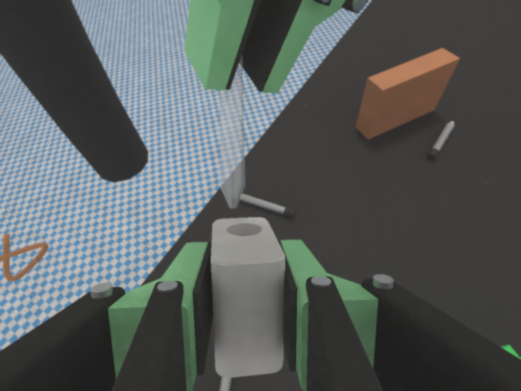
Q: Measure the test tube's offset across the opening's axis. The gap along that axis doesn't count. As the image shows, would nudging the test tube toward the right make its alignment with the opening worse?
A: No
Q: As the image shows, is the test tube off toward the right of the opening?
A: No
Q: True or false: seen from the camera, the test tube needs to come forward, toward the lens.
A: True
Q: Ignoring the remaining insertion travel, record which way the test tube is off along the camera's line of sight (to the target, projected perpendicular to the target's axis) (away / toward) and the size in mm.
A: Away, 4.2 mm
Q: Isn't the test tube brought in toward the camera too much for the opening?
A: No
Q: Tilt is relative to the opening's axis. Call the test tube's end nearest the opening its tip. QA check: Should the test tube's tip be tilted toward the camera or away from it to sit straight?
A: The tip should be tilted 22° away from the camera.
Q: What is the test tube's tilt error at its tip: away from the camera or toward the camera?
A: The tip is off by 22° toward the camera.
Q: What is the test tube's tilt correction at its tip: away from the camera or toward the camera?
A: The tip needs 22° away from the camera.
